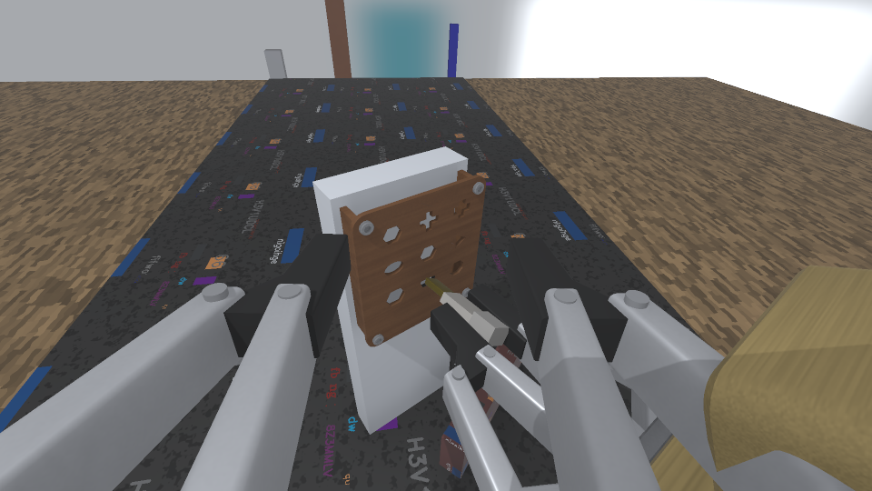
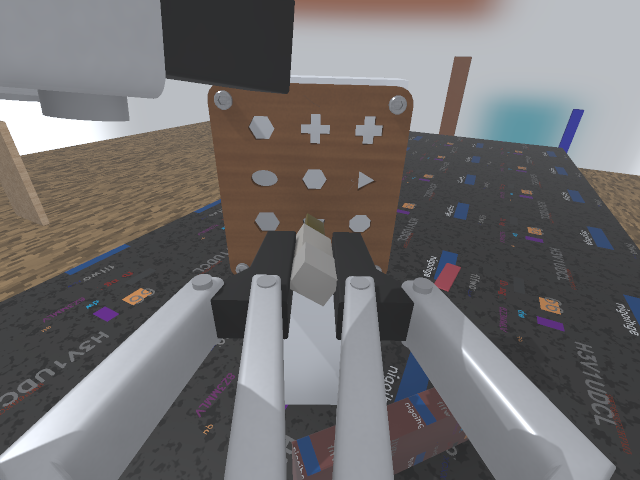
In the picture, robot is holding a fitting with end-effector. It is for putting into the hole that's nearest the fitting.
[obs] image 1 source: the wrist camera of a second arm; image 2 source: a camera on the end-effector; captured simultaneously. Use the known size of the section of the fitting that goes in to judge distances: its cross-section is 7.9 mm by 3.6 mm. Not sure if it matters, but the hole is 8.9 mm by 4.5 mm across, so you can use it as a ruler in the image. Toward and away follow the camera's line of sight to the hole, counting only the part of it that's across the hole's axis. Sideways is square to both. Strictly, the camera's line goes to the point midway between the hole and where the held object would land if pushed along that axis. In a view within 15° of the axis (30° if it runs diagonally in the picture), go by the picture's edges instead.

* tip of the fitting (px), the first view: (430, 281)
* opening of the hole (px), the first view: (427, 281)
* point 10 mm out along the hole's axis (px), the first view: (439, 293)
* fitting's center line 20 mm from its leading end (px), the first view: (456, 302)
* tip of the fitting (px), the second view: (313, 221)
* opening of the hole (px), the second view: (313, 223)
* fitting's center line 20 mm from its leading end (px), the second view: (313, 242)
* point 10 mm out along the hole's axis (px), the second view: (313, 235)
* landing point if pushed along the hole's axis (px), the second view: (313, 219)
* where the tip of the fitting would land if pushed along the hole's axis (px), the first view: (427, 278)
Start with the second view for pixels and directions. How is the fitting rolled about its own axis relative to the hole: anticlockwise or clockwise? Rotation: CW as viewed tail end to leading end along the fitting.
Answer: clockwise
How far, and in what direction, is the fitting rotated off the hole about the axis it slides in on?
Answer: 32 degrees clockwise
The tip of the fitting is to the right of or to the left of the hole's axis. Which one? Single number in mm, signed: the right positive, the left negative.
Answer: -0.2
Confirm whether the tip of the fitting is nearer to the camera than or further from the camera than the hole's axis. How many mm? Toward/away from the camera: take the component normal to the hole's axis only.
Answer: 2.1 mm nearer
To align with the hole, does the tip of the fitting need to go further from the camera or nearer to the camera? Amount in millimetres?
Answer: 2.1 mm further
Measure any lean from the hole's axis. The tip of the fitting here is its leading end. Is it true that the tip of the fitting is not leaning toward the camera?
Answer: Yes
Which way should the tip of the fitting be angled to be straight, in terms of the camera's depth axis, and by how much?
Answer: Toward the camera, 6°
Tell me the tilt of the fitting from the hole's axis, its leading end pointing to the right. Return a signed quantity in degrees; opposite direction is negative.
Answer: -1
